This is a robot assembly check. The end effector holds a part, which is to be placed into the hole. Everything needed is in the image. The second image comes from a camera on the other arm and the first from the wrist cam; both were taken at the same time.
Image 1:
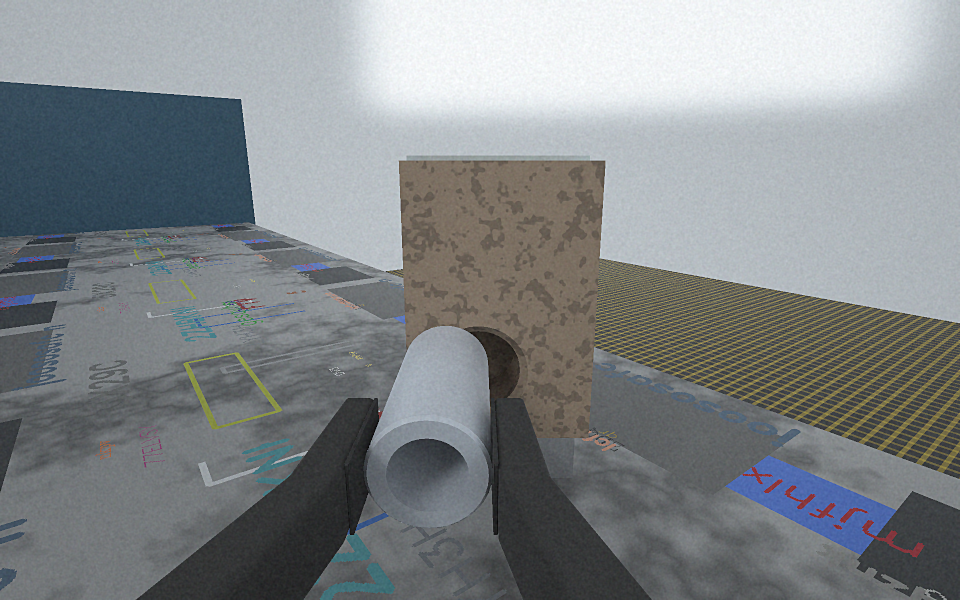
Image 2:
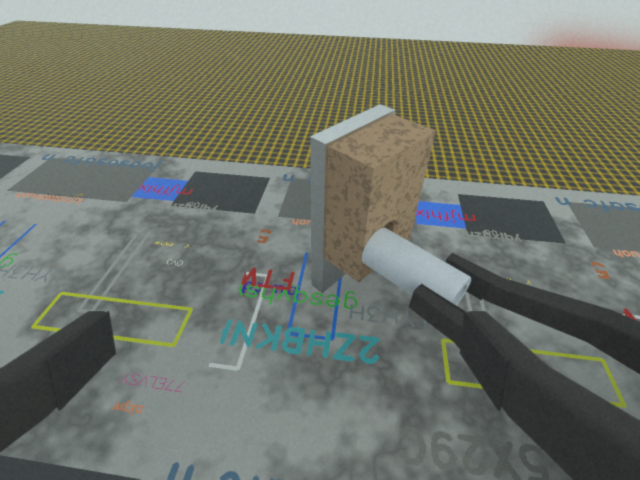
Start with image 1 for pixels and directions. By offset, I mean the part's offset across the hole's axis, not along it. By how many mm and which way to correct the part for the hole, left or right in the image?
9 mm right
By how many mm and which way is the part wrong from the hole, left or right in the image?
9 mm left
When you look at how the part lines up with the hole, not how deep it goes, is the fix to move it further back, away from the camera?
Yes
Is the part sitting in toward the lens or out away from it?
in
